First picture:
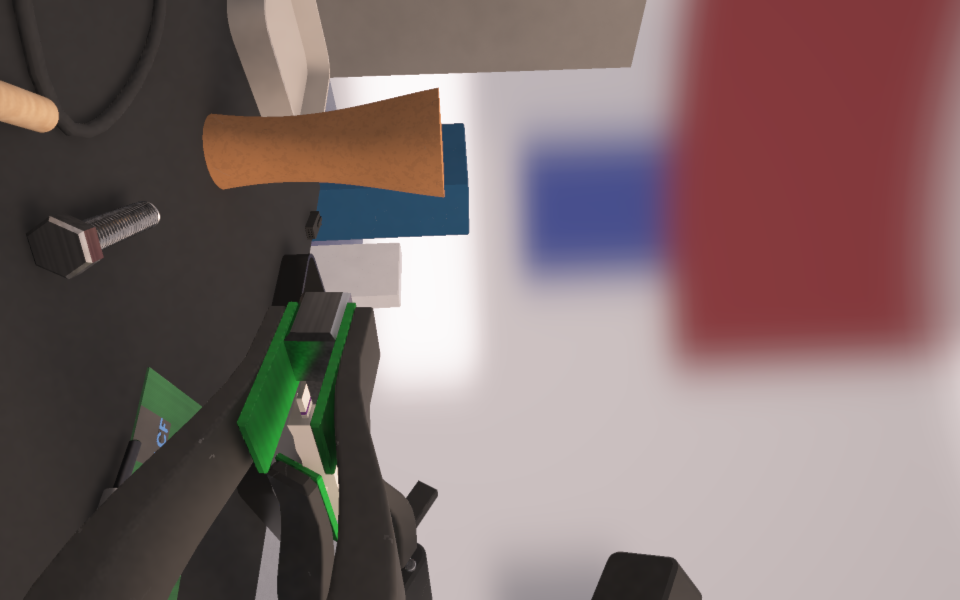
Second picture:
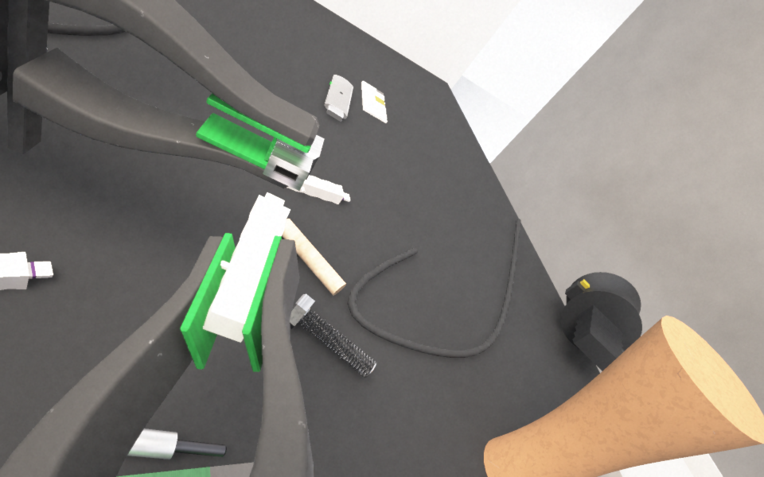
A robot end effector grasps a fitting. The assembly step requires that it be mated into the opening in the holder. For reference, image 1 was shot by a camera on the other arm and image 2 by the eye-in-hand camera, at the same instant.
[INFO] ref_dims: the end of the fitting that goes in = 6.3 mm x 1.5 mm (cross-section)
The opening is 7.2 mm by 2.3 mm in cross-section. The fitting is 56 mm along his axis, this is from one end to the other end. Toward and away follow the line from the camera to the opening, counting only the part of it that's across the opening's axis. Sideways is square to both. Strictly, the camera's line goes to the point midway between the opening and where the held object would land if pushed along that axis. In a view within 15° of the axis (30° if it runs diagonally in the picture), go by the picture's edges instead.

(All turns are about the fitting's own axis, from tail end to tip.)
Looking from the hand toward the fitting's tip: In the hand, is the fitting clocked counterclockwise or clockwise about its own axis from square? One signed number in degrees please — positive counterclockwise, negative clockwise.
-29
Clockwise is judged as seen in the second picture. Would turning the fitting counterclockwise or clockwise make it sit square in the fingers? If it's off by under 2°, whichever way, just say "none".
Counterclockwise
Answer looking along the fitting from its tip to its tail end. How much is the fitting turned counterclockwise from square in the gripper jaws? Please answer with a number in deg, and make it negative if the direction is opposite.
+29
